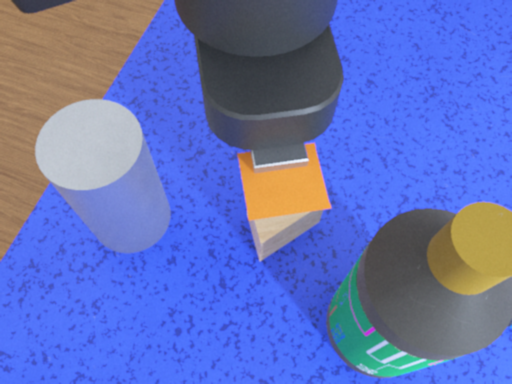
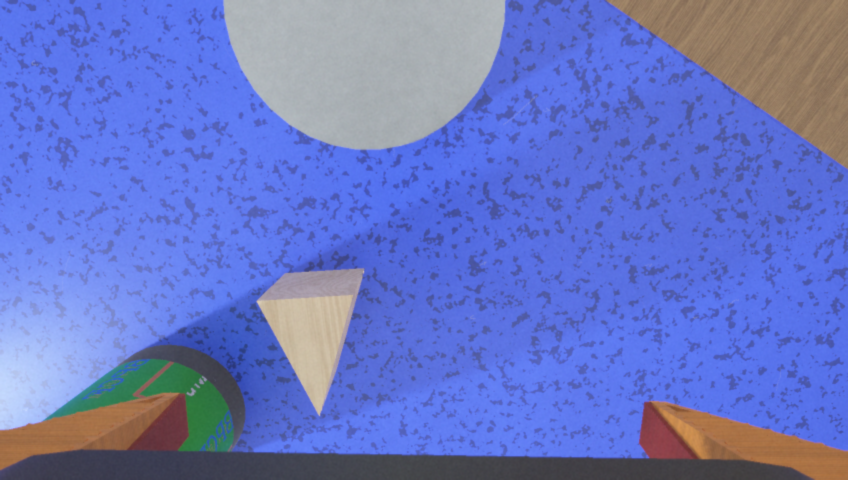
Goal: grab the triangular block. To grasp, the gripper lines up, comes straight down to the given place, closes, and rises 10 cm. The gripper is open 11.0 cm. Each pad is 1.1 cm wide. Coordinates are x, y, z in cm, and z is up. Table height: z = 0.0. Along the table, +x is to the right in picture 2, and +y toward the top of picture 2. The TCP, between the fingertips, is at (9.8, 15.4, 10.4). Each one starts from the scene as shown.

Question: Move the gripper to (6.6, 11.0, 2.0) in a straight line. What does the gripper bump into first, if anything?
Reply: The bottle

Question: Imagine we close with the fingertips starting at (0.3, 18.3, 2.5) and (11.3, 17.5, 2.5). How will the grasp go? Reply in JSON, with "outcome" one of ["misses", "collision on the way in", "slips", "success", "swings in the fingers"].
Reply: {"outcome": "misses"}

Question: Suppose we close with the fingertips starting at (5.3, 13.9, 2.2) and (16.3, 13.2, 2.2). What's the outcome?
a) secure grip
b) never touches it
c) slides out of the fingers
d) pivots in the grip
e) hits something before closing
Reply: e

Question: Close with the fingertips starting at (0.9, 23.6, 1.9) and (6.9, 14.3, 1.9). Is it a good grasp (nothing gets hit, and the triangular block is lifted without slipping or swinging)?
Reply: No.

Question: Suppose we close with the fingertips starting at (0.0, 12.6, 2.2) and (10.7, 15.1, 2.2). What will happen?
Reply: A finger hits the bottle on the way in.
